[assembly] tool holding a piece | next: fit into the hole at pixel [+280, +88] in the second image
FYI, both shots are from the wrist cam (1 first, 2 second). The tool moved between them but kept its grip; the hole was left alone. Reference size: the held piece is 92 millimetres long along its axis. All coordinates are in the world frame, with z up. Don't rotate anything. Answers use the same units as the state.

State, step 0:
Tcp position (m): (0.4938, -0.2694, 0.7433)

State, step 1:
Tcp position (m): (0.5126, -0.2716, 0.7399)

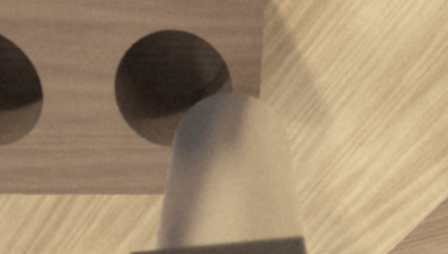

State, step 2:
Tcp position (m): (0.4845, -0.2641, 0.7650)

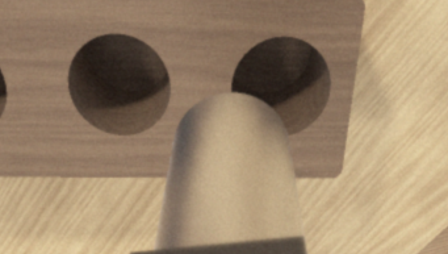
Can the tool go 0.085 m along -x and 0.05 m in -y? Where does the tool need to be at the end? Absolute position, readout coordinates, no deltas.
(0.3995, -0.3141, 0.7650)
